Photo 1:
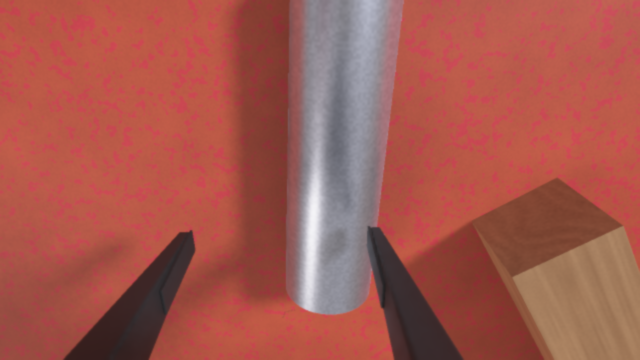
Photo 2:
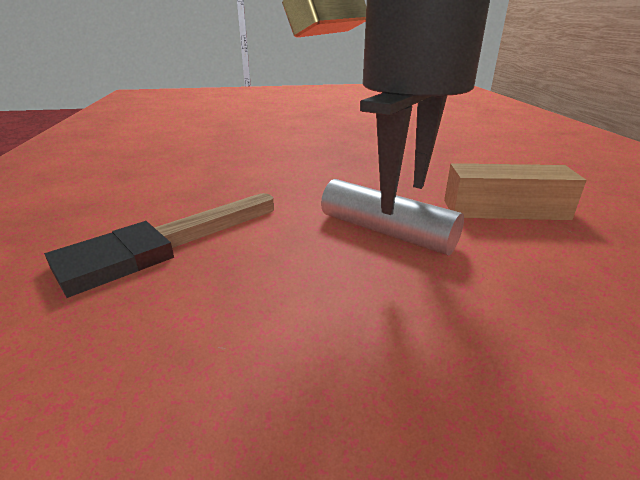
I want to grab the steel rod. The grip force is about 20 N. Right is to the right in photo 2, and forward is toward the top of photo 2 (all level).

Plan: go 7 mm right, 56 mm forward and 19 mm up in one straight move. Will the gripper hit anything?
No.
